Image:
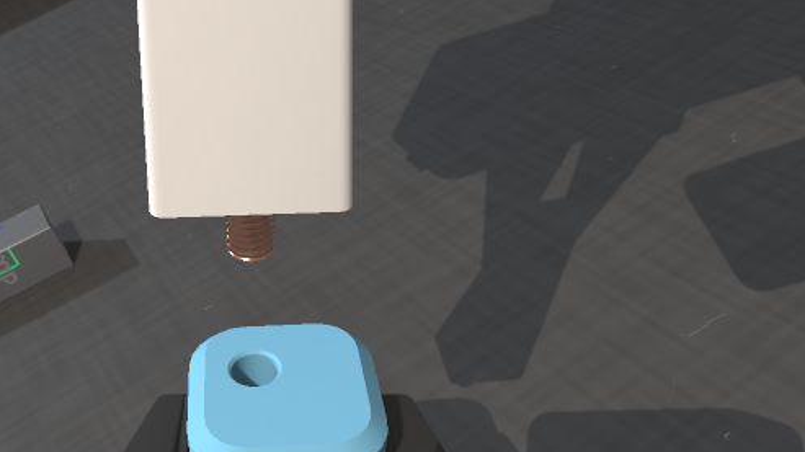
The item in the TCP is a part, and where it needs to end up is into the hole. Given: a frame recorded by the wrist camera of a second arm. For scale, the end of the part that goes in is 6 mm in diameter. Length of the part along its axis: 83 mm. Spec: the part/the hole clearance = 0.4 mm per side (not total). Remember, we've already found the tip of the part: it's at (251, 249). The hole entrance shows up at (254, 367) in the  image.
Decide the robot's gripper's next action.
It's lined up and straight, so slide it straight in.
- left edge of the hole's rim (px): (231, 368)
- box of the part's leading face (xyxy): [227, 236, 274, 262]
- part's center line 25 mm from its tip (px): (245, 46)
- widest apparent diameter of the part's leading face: 47 px
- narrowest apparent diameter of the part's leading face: 26 px
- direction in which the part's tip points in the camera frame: [0.00, 0.76, 0.65]
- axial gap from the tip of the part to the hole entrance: 20 mm
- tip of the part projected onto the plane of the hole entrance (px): (254, 368)
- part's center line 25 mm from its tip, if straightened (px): (244, 46)
